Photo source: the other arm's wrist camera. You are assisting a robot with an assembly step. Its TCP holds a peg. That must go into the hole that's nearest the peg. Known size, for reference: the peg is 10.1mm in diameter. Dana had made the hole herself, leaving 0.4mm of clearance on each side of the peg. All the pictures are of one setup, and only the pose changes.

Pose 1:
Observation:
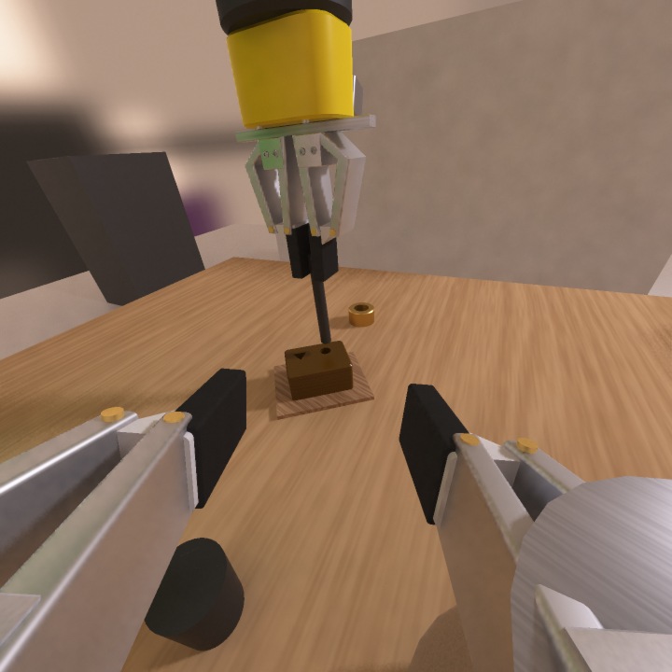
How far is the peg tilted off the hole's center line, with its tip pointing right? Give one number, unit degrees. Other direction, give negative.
2.0
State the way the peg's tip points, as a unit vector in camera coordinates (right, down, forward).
[0.11, 0.84, 0.53]

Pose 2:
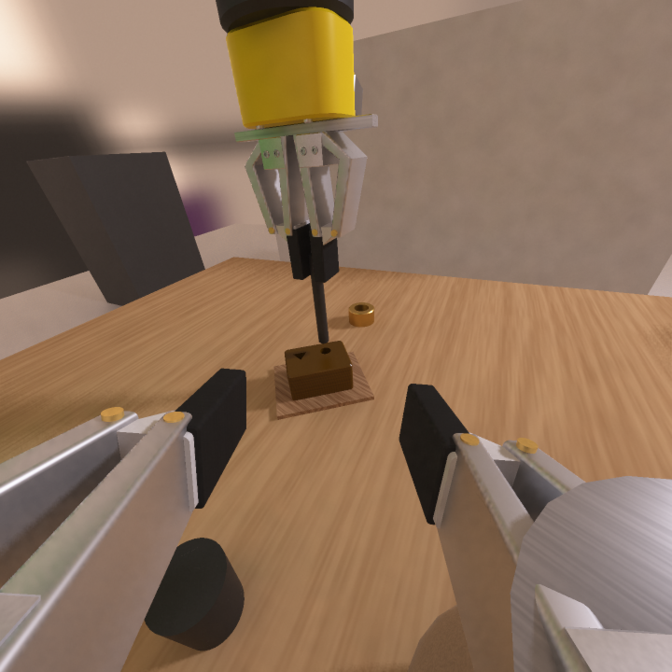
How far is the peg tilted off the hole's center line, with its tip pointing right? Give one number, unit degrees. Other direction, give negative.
0.0
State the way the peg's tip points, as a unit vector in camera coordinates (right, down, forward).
[0.07, 0.82, 0.57]

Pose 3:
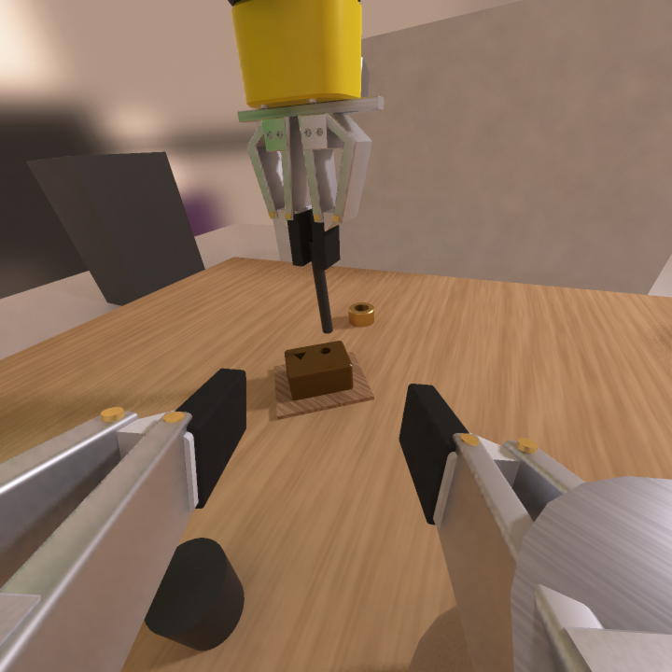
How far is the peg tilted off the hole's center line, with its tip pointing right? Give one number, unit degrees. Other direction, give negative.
2.5
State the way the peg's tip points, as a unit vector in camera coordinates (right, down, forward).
[0.11, 0.83, 0.55]

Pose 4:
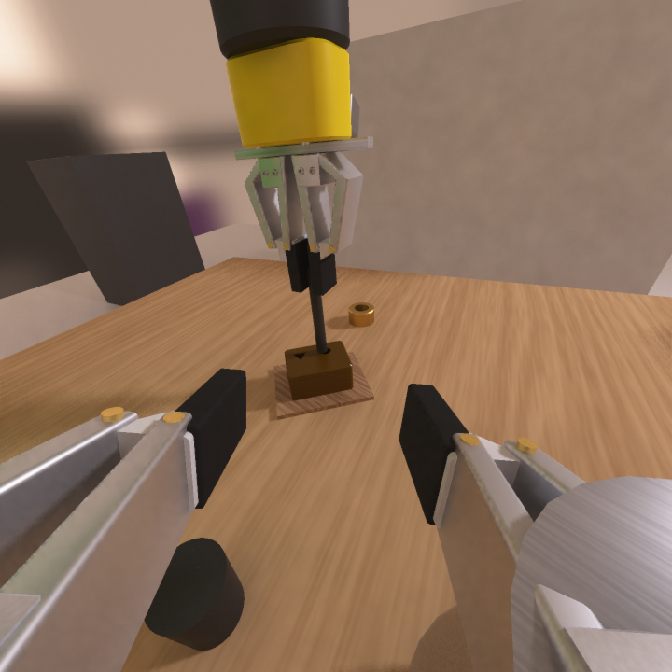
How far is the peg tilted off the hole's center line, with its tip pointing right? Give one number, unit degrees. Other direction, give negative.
0.0
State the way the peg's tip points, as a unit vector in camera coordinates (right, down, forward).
[0.07, 0.82, 0.57]

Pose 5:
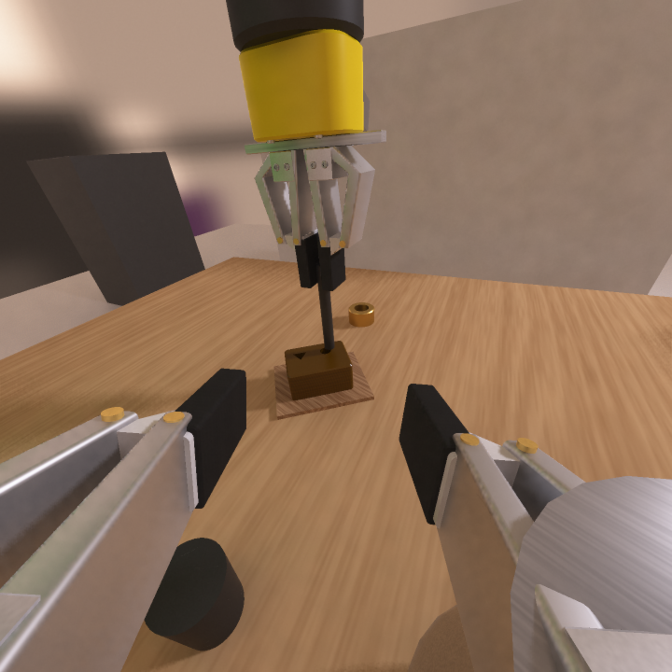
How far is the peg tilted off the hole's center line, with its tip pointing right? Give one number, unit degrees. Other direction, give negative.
-0.2
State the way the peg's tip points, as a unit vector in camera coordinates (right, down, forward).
[0.06, 0.82, 0.57]

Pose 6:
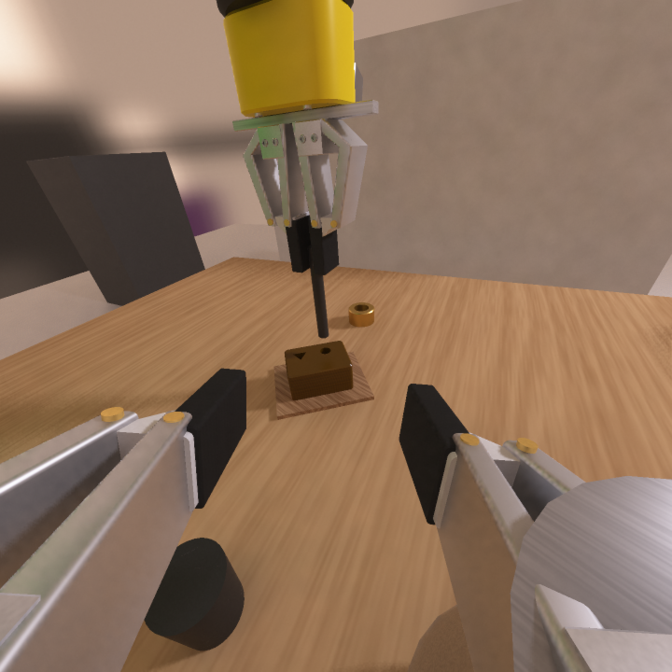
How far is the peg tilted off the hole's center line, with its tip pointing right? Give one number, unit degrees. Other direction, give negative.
0.0
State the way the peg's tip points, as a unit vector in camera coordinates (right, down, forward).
[0.07, 0.82, 0.57]

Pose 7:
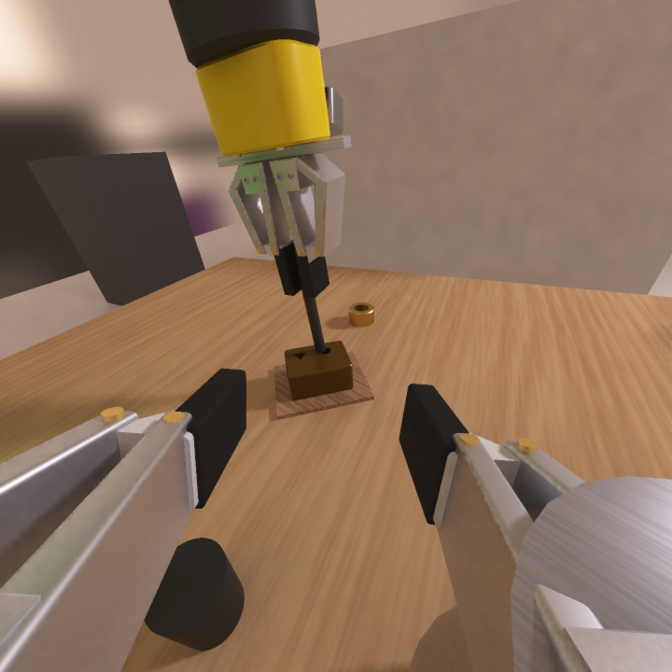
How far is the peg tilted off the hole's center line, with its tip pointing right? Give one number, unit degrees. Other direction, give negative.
4.3
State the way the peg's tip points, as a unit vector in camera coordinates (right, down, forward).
[0.14, 0.79, 0.60]

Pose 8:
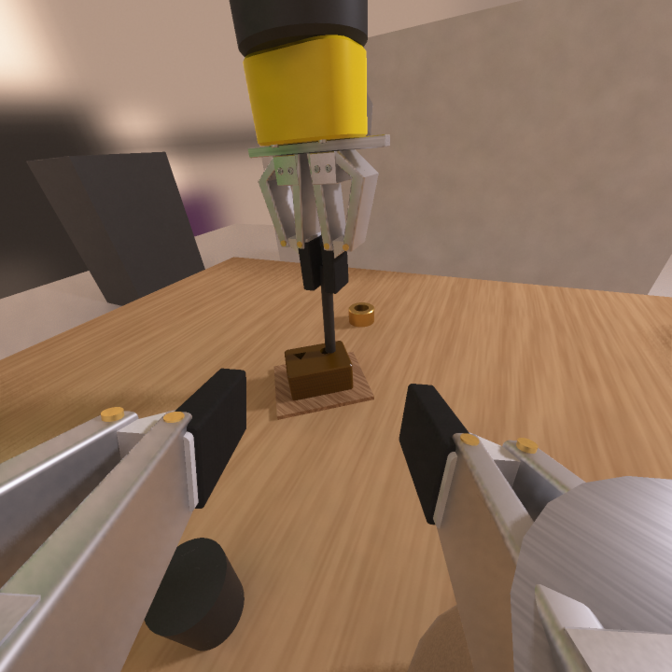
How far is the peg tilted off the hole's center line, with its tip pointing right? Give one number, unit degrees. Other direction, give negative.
-1.9
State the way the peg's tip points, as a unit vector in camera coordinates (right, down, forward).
[0.04, 0.84, 0.53]
